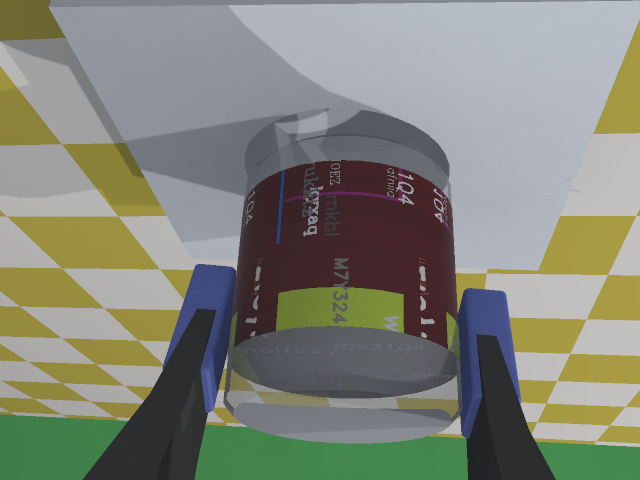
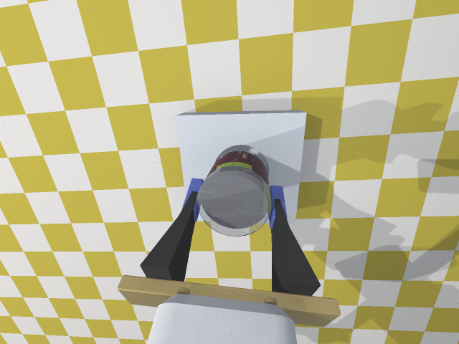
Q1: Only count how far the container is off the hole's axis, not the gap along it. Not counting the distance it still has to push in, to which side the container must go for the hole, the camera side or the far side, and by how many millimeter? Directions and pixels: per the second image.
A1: To the camera side, 1.1 mm.

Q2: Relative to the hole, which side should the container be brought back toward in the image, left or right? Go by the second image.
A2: Right

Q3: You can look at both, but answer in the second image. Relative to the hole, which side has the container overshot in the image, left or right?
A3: Left

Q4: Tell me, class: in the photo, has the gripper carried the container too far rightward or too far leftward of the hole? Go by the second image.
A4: It has carried it too far leftward.

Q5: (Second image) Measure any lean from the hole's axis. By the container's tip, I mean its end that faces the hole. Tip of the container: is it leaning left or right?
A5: Right.
